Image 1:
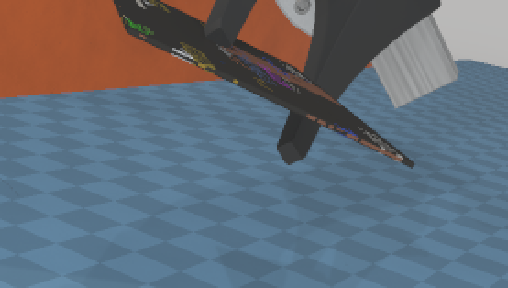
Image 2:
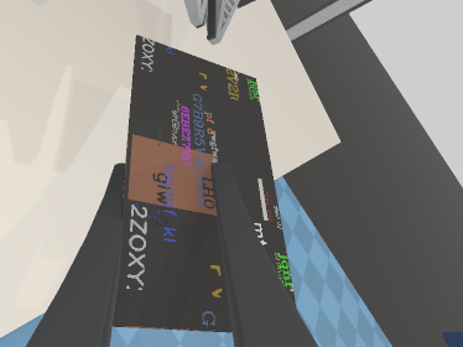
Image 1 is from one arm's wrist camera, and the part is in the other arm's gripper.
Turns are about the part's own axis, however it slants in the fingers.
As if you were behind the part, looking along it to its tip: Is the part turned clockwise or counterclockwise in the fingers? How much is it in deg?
29° clockwise

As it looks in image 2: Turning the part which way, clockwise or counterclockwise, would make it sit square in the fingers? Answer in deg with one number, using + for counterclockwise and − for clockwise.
29

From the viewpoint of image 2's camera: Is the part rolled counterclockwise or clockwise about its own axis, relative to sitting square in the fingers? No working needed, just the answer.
Clockwise

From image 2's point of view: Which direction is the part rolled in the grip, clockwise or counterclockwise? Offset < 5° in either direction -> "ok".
Clockwise
